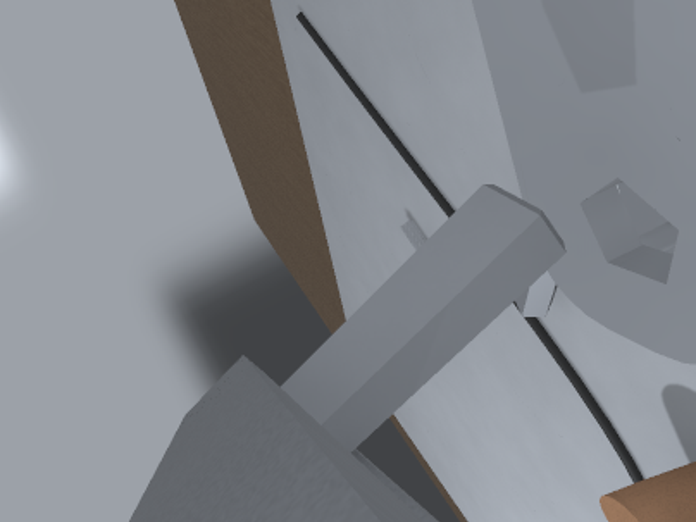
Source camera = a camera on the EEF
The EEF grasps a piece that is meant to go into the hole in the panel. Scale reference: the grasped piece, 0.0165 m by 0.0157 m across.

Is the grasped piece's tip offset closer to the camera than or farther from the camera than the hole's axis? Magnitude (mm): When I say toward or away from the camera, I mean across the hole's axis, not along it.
6.4 mm closer
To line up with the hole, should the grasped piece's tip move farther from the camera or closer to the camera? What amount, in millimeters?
6.4 mm farther
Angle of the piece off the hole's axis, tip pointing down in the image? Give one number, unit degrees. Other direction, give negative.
-18.5
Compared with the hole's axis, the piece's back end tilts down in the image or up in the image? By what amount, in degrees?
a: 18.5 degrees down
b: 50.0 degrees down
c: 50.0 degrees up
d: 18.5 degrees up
a
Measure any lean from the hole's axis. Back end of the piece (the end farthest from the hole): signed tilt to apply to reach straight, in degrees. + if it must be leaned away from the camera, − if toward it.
-10.8°
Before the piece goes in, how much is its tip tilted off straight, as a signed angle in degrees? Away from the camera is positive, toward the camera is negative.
-10.8°
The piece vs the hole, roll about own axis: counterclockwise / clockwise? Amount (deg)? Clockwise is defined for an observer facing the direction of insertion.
7.3 degrees counterclockwise
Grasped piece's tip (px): (523,214)
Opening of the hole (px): (627,231)
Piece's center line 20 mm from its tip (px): (429,304)
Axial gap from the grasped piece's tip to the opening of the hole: 15.3 mm
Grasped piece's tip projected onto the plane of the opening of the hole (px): (615,167)
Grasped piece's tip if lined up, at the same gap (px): (539,275)
